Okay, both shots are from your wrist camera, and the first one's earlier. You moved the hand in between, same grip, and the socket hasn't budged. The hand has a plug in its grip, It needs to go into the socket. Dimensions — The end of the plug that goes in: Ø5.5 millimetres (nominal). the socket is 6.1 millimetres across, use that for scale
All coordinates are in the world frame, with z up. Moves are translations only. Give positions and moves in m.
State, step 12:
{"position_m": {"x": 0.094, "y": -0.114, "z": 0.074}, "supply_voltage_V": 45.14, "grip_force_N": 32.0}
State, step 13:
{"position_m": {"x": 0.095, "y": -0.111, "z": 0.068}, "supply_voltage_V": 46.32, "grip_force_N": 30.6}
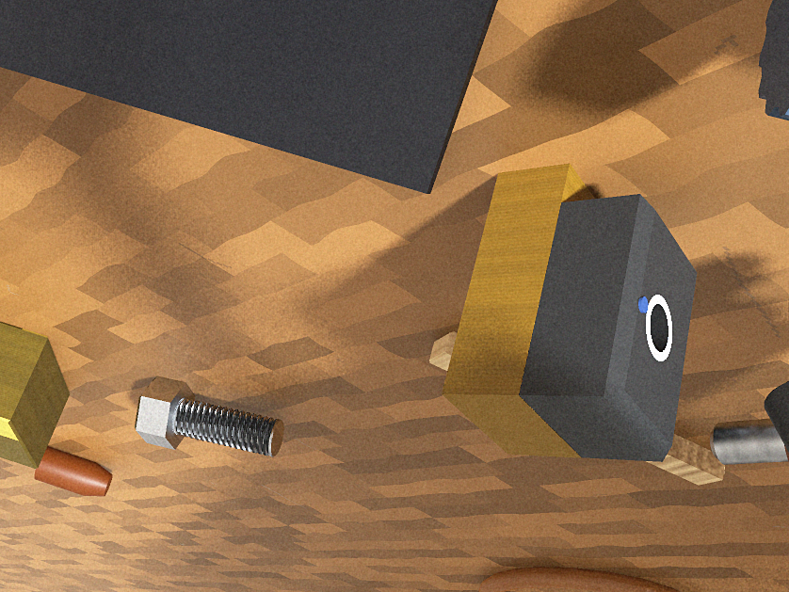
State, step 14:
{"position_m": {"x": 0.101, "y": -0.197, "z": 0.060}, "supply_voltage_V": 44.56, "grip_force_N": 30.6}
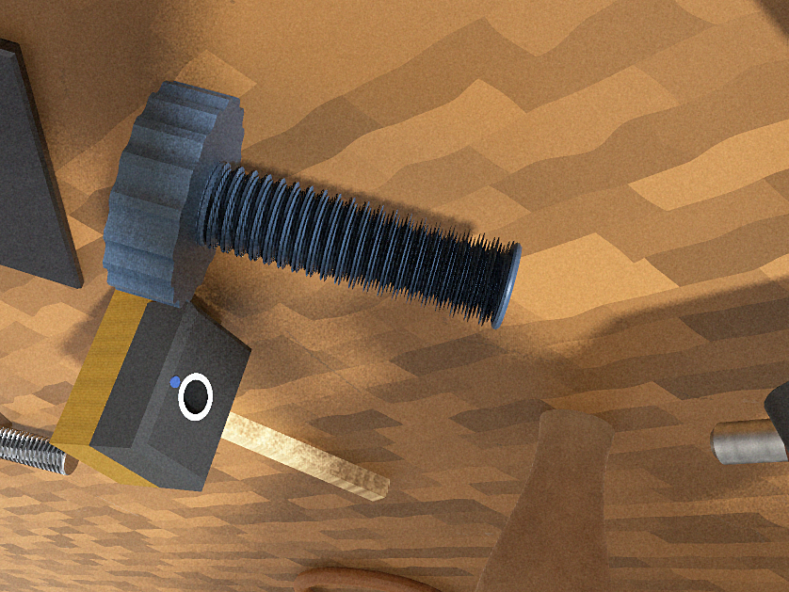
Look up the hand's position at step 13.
{"x": 0.095, "y": -0.111, "z": 0.068}

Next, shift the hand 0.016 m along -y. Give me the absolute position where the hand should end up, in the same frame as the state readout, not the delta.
{"x": 0.101, "y": -0.213, "z": 0.060}
